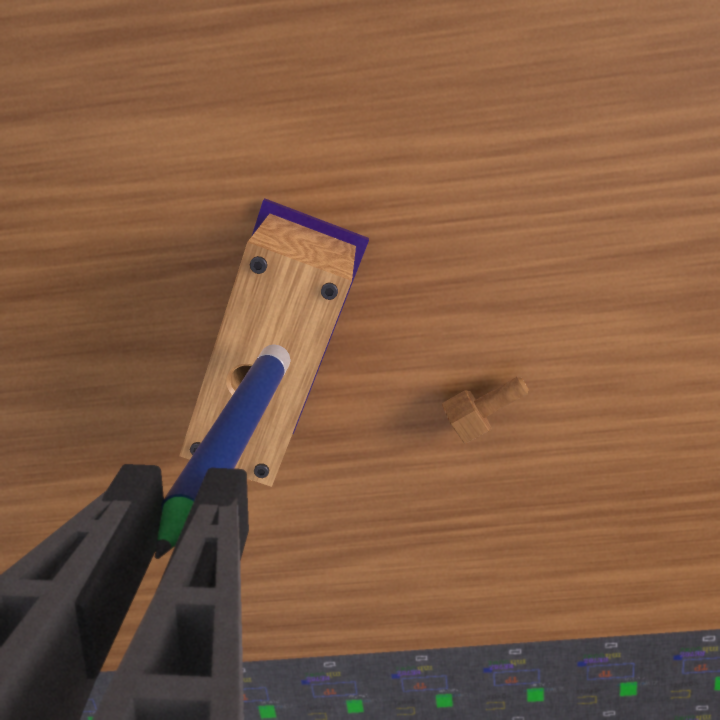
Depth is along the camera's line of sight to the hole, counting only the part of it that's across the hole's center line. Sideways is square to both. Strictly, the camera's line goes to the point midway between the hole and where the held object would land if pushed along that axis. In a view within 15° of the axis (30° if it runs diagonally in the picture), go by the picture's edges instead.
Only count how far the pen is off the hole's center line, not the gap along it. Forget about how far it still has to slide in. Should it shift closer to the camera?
No
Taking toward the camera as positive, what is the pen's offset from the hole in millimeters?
17.4 mm
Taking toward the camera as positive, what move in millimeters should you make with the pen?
-17.4 mm
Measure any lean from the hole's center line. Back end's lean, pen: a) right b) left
b
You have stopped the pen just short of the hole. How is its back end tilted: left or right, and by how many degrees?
Left, 4.8°
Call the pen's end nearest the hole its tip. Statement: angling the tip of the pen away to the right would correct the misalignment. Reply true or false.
false
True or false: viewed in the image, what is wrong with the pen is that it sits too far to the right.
True
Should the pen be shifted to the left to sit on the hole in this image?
Yes
